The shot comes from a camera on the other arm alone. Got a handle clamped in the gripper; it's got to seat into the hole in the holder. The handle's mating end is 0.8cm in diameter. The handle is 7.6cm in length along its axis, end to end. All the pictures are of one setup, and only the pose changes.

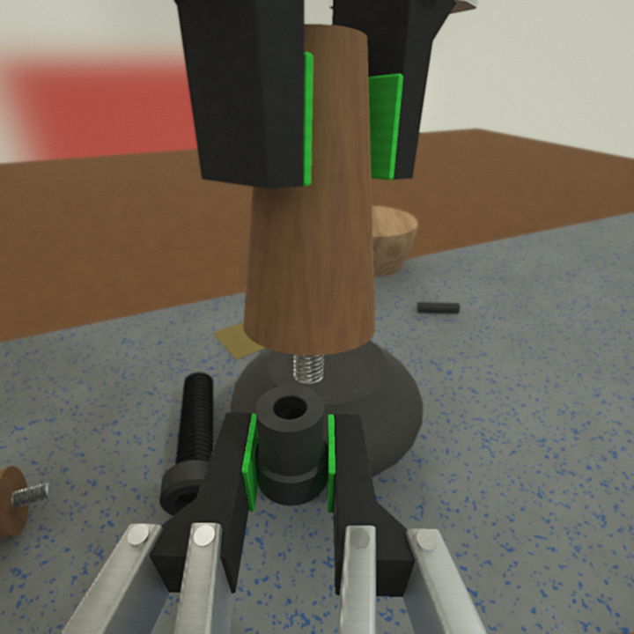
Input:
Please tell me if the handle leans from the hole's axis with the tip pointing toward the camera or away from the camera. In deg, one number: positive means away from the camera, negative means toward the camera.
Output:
-6

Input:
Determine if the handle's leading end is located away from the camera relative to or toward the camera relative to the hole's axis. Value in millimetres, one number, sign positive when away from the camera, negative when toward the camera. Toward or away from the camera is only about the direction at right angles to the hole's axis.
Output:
1.1

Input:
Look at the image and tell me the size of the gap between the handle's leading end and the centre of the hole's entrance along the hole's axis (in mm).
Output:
9.4 mm

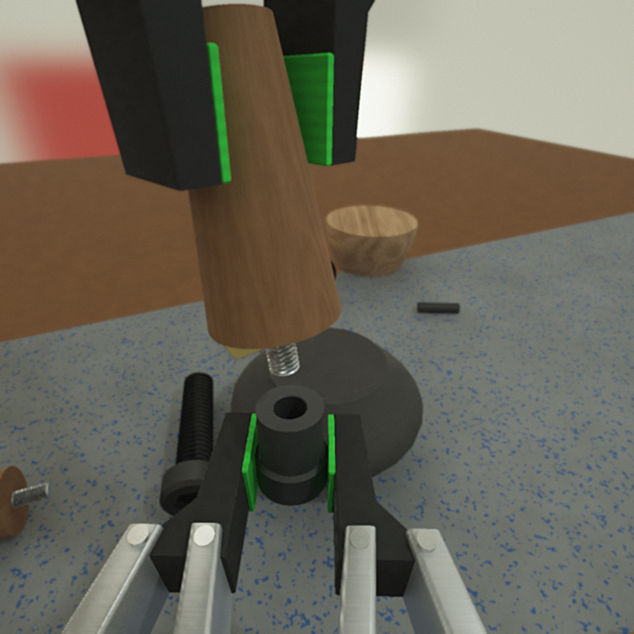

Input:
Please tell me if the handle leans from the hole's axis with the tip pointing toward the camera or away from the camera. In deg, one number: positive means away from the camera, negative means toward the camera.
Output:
-5

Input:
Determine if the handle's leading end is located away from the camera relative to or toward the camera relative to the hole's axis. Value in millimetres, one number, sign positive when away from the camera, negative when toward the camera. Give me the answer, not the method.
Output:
1.3

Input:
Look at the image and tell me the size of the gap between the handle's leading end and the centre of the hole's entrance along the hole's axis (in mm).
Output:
12.1 mm

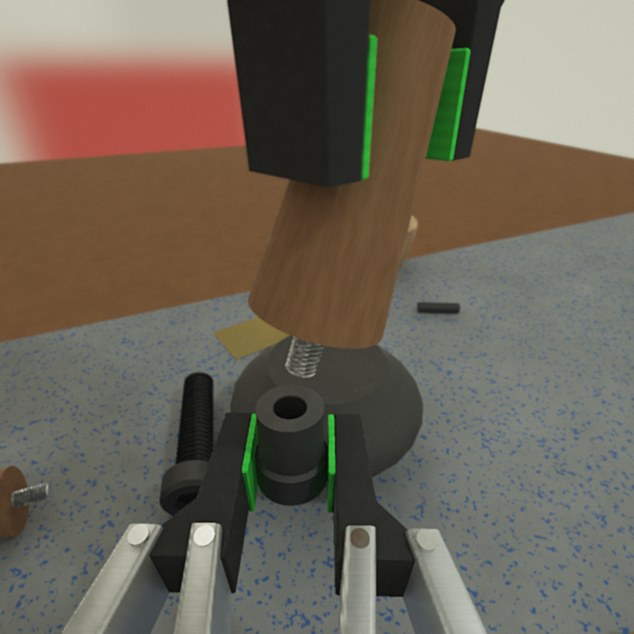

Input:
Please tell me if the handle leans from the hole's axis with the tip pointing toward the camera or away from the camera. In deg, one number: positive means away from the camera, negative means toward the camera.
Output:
-7

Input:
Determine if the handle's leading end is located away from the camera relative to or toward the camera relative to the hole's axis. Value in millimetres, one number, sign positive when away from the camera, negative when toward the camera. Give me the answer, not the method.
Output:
-3.2

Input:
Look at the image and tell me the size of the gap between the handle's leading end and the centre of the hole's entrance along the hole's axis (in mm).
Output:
14.9 mm

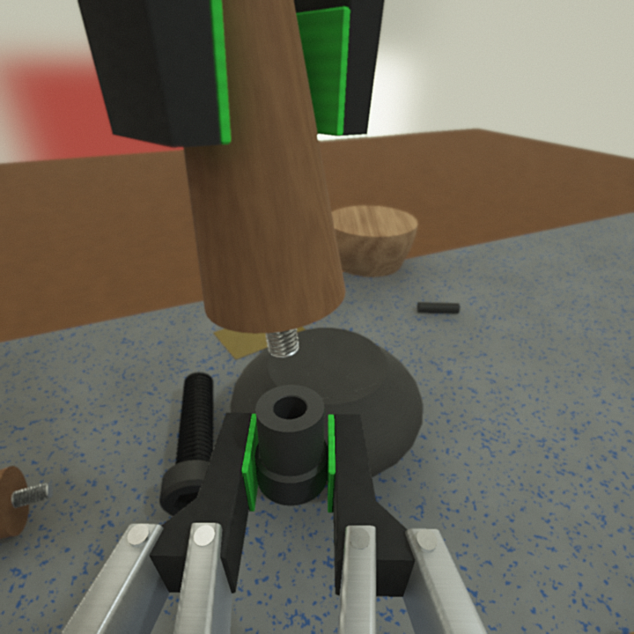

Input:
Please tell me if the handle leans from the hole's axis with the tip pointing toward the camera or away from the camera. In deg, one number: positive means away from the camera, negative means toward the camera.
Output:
1

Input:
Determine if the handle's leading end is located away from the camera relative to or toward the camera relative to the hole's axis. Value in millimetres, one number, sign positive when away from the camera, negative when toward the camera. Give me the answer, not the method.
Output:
0.9

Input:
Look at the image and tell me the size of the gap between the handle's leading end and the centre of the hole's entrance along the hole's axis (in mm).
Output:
18.6 mm

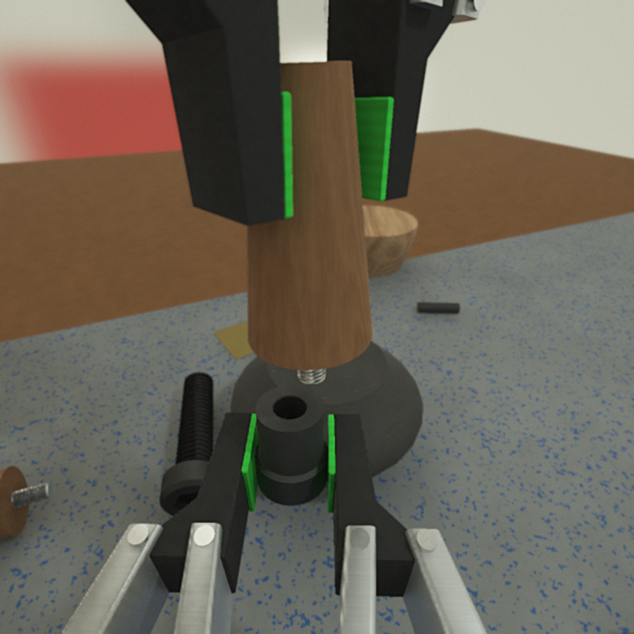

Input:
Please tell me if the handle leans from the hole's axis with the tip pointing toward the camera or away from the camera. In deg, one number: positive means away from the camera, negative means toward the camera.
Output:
2

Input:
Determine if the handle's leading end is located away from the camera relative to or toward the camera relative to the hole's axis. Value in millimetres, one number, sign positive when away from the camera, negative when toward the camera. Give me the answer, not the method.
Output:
7.2

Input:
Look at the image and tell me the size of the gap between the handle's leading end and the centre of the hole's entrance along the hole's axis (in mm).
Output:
4.7 mm

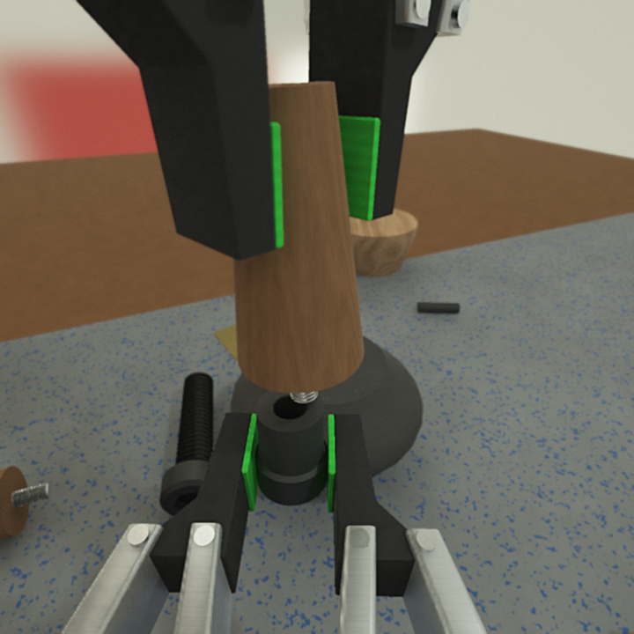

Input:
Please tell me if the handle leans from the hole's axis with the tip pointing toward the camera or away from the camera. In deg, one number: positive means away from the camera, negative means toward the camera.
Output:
2

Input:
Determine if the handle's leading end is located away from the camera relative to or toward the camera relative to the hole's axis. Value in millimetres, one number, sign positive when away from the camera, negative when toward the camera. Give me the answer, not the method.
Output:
3.6

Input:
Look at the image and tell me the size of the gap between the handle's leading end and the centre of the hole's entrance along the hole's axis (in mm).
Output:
1.2 mm

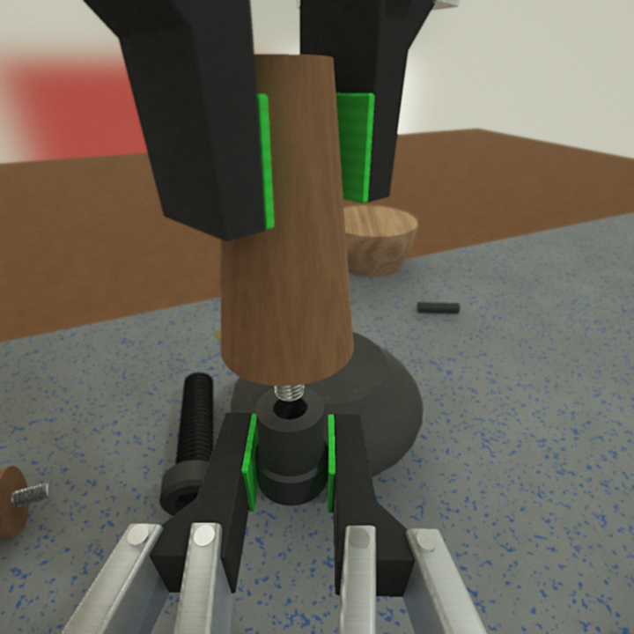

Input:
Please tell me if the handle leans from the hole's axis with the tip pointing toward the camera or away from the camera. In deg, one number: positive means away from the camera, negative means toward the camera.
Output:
0

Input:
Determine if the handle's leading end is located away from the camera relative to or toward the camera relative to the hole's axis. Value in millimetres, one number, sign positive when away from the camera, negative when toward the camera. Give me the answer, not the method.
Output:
0.0

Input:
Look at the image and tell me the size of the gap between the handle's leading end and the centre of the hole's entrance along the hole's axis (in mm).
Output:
5.2 mm
